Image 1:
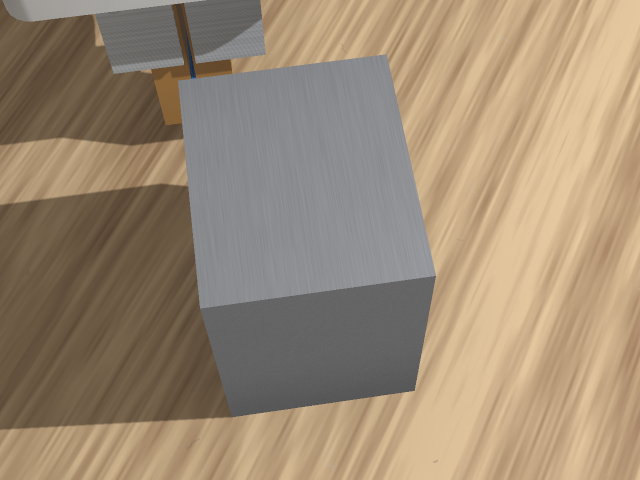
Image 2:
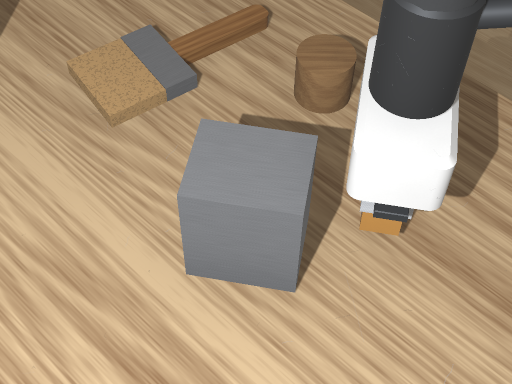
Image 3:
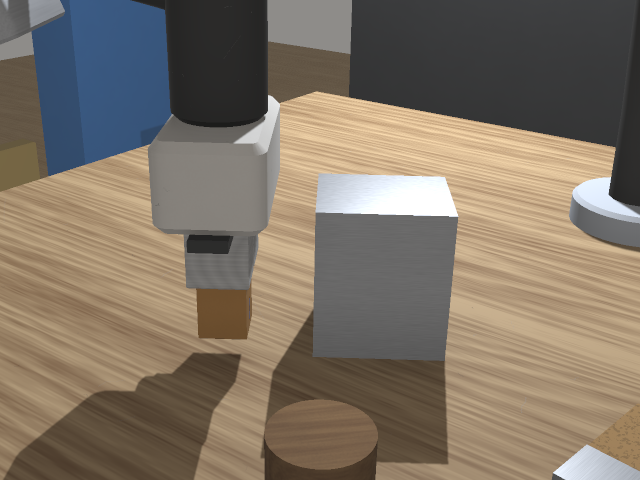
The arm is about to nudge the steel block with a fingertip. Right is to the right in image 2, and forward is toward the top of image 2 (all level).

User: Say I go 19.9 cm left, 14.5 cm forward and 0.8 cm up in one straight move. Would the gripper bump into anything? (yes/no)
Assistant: yes
